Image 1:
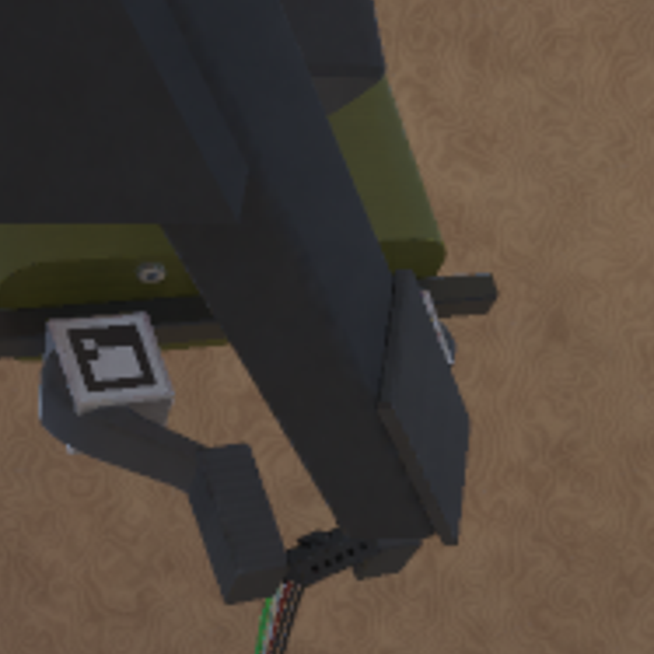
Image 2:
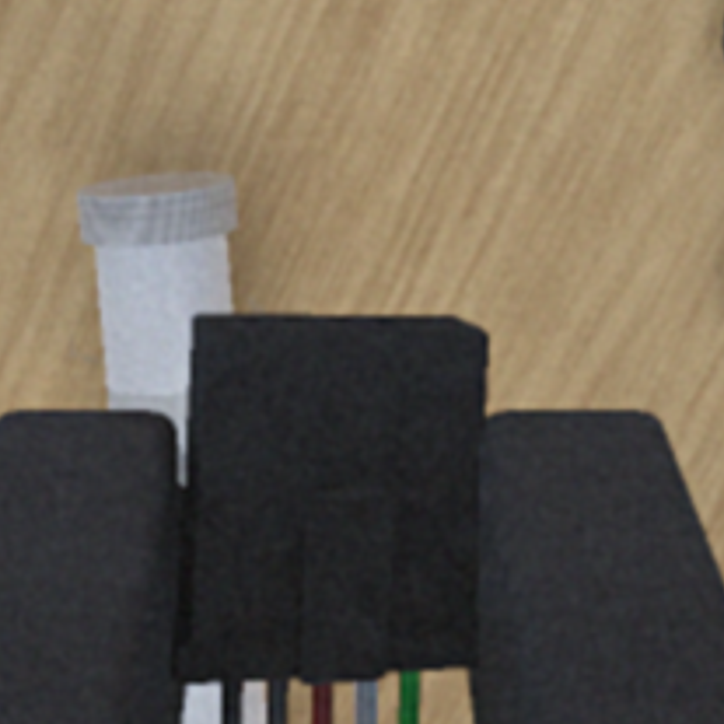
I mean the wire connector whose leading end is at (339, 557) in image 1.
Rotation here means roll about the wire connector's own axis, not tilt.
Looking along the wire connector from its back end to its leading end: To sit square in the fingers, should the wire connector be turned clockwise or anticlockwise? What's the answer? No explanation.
Anticlockwise
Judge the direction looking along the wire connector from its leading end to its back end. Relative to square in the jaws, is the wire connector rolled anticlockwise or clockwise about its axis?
Anticlockwise
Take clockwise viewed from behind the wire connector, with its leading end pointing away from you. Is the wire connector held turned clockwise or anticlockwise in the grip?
Clockwise
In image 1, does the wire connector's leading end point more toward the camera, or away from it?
Toward
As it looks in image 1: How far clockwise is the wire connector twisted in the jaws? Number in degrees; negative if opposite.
-15
